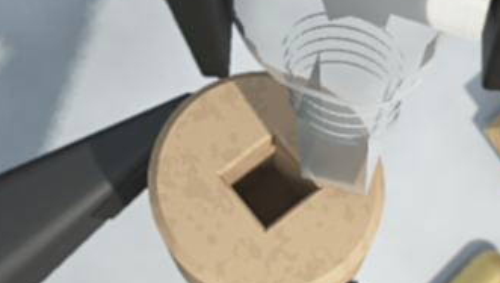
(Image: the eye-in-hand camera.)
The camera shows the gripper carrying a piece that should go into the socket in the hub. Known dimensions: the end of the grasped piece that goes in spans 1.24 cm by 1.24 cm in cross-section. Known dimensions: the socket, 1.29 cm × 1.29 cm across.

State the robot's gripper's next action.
Tilt the piece's tail end 4.7° right and 6.8° towards the camera, pivoting on its leading end. Twist it 32.6° clockwise, as seen from its tail end. Move the piece 13.1 mm left and 5.6 mm towards the camera. Then push it straight in.
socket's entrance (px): (270, 180)
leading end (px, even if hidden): (343, 158)
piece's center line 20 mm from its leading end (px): (343, 106)
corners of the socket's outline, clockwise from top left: (220, 173), (275, 132), (318, 186), (265, 228)
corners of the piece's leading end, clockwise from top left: (323, 121), (383, 140), (364, 196), (303, 177)
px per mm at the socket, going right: 5.4
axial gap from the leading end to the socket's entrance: 1.3 mm
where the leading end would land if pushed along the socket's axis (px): (343, 160)
